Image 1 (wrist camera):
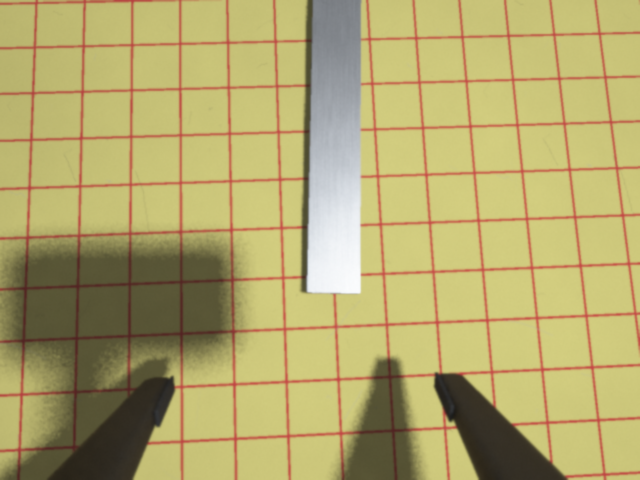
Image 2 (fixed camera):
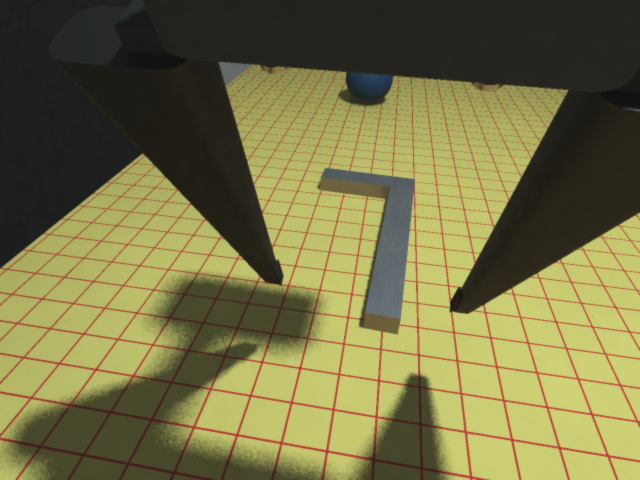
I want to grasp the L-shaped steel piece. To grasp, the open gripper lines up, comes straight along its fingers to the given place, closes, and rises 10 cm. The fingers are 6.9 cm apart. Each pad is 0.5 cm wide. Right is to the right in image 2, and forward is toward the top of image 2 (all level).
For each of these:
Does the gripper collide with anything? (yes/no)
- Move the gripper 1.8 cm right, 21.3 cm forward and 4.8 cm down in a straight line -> yes
